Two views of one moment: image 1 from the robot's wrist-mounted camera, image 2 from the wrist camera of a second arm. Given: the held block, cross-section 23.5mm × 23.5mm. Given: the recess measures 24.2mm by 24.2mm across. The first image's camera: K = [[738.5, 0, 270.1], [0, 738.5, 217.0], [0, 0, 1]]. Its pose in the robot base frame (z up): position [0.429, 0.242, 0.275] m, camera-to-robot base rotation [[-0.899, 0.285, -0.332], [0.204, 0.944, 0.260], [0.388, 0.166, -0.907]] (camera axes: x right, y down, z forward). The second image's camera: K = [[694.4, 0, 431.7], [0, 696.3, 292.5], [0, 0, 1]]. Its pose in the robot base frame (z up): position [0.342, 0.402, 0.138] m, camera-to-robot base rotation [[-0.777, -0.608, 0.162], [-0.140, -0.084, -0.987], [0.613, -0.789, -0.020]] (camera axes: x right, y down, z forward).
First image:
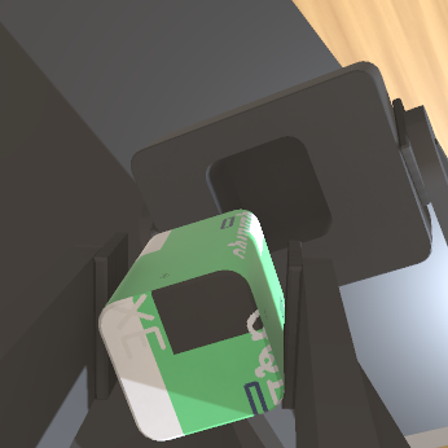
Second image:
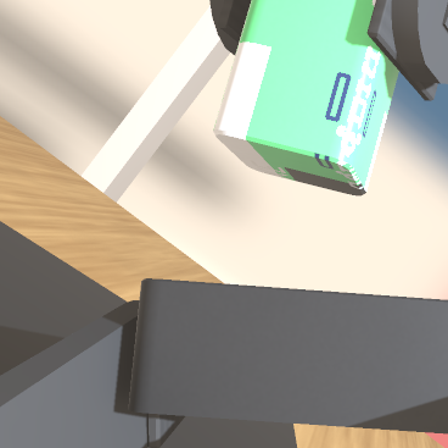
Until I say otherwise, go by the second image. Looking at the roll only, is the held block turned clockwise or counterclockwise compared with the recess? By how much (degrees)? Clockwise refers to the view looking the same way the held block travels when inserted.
Clockwise, 3°

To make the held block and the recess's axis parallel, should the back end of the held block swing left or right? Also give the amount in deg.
Left, 10°

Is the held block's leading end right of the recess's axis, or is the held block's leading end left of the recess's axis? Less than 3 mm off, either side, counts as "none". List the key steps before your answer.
Leading end at (294, 167), recess at (345, 301)
Gap along the axis ≈ 21.9 mm
Pushed straight in, it lands at (282, 294)
Its miss has a component of 62.4 px left
Scale that way ≈ 5.8 px/mm
Offset = 62.4 / 5.8 = 10.8 mm
Answer: Left

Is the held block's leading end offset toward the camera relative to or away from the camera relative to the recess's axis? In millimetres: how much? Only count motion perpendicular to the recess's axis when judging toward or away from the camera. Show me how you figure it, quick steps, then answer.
The second image: leading end at (294, 167), recess at (345, 301)
The first image: leading end at (216, 275), recess at (268, 199)
Let g be the gap along the axis, d the offset away from the second image's camera, and s the offset to the right in the second image
s ≈ -10.8 mm
In the second image it looks 22.2 mm out along the axis: 1.0 g - 0.05 d = 22.2
In the first image it looks -0.1 mm across the axis (right is positive): -0.89 d + 0.46 s = -0.1
Solving: g = 21.9 mm, d = -5.5 mm
Answer: Toward, 5.5 mm

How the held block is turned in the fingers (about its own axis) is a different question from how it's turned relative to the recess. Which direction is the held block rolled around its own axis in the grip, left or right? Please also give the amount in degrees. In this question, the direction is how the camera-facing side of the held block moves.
Right, 20°

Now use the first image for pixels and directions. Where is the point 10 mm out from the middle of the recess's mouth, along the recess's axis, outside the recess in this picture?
(259, 212)

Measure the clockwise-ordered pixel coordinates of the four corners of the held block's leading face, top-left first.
(145, 240), (251, 207), (285, 309), (182, 339)

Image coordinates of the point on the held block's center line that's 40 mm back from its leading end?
(192, 357)

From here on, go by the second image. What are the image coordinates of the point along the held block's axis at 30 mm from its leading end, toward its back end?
(339, 5)

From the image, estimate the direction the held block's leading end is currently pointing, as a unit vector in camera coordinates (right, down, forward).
[-0.25, 0.96, -0.08]

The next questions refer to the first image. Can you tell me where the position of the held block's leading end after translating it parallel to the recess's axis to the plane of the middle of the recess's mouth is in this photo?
(240, 239)

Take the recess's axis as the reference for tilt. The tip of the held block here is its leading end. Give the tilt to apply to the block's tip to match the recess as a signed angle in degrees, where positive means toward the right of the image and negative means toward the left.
+10°

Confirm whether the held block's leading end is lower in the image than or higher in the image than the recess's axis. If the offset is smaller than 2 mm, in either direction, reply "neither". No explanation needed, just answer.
Lower
